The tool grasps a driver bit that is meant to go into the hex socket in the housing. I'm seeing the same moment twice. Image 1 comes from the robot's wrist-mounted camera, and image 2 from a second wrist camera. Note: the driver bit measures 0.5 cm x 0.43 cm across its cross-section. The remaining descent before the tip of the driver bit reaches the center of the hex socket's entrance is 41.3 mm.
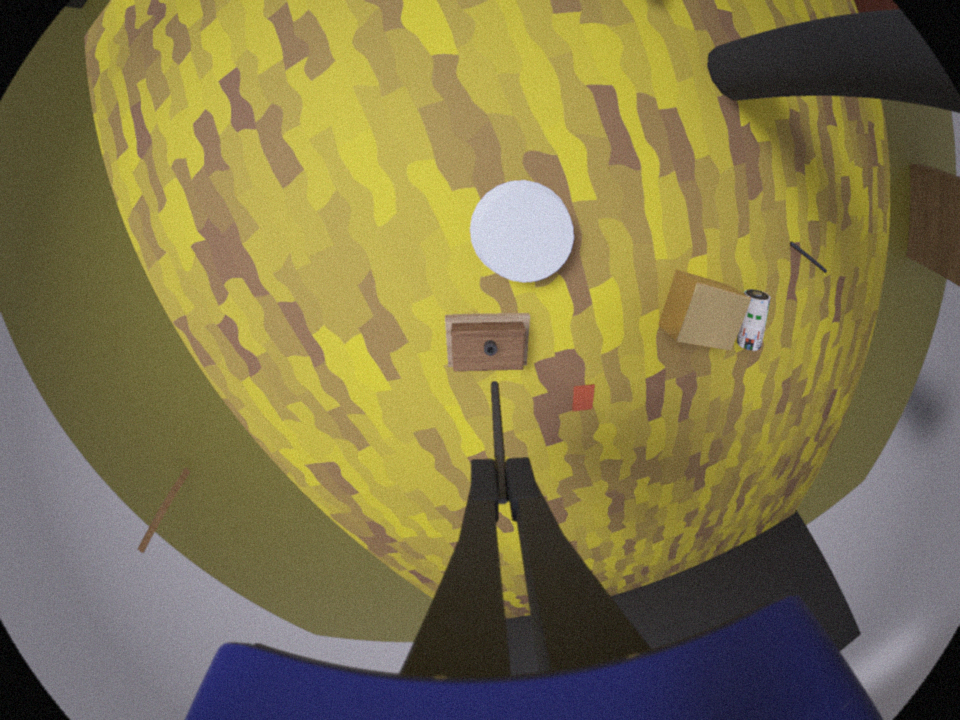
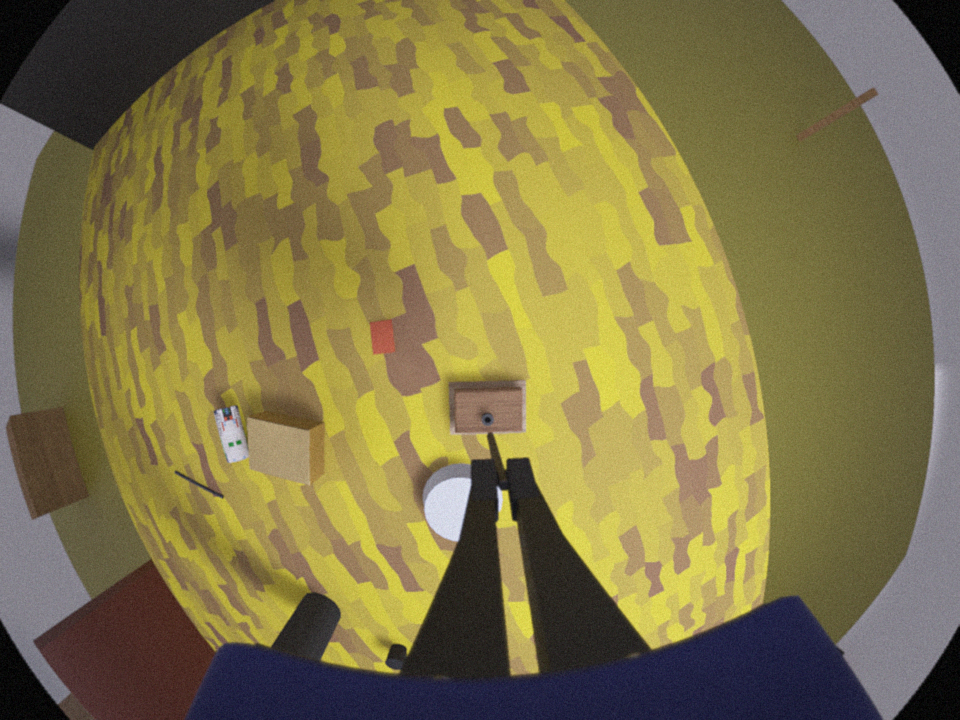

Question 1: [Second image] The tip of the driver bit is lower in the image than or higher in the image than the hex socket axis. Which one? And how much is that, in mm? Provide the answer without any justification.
Lower, 1.1 mm

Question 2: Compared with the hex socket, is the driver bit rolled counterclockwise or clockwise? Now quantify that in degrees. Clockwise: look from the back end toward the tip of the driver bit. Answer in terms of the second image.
Hard to tell from this view: somewhere between 27° clockwise and 8° counterclockwise. I'd look again from closer, or from another side.
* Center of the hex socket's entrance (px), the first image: (490, 350)
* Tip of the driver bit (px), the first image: (494, 383)
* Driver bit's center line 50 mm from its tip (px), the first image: (499, 446)
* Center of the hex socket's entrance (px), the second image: (487, 420)
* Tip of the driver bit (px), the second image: (490, 435)
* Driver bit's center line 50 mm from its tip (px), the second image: (497, 460)
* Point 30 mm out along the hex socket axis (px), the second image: (489, 429)
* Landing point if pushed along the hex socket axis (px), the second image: (487, 421)
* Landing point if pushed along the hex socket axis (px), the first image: (490, 348)

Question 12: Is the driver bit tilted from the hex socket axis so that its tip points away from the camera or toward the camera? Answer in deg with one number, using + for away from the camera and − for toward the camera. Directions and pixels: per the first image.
0
